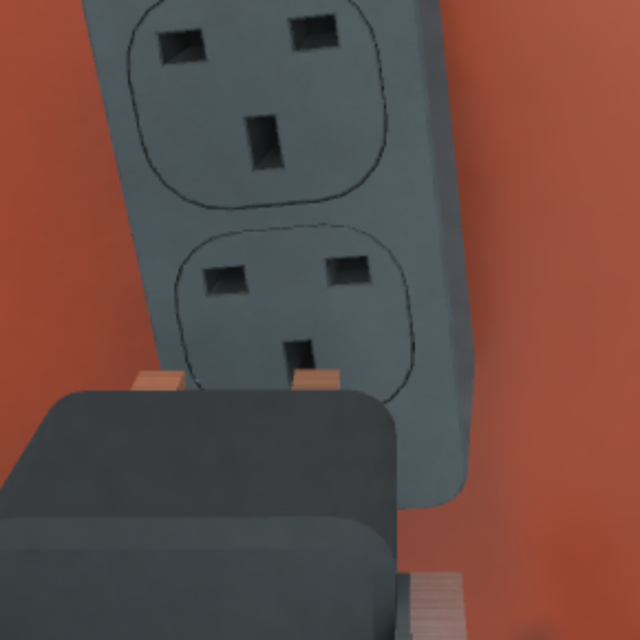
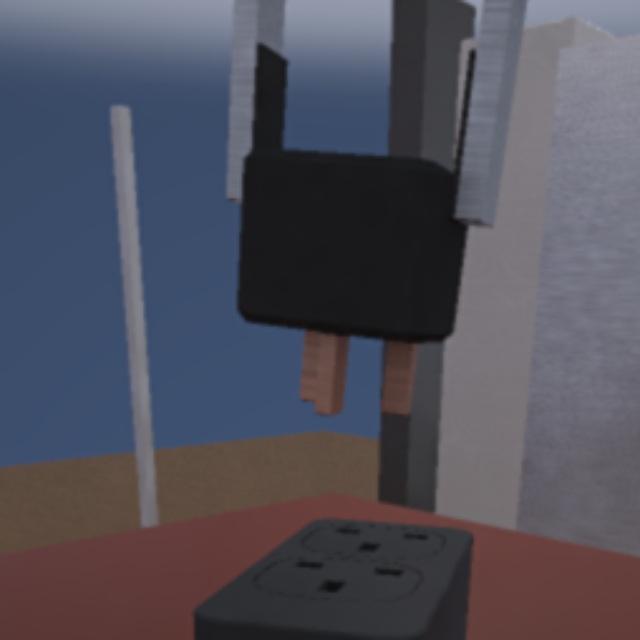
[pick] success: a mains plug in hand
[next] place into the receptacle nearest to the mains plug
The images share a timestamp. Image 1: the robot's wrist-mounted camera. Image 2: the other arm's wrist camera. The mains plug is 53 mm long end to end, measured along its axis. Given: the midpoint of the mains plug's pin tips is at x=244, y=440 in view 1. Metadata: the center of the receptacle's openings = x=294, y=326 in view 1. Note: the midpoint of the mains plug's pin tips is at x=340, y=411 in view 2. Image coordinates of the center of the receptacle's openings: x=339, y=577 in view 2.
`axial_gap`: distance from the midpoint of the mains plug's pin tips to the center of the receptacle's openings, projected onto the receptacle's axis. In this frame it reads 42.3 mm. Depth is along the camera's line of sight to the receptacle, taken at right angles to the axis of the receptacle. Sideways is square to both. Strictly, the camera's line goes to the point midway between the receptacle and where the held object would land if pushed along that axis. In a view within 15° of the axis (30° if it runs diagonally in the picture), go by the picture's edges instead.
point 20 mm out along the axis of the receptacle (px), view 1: x=273, y=373
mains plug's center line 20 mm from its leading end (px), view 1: x=226, y=512
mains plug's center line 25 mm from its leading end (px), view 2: x=350, y=300
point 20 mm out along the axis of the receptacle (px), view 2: x=340, y=502
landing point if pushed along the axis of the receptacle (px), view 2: x=338, y=578
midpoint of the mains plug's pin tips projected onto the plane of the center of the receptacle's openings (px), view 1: x=293, y=327

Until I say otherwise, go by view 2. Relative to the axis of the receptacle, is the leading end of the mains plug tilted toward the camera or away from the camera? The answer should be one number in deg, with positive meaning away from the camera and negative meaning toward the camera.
1

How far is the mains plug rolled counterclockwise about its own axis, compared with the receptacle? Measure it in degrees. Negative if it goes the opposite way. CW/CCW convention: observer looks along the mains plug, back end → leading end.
-6

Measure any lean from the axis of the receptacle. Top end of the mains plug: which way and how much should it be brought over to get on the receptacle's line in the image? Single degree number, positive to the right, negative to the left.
-5°

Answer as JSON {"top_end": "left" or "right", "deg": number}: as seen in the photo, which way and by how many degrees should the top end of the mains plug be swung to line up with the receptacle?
{"top_end": "left", "deg": 5}

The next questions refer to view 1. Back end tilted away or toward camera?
toward
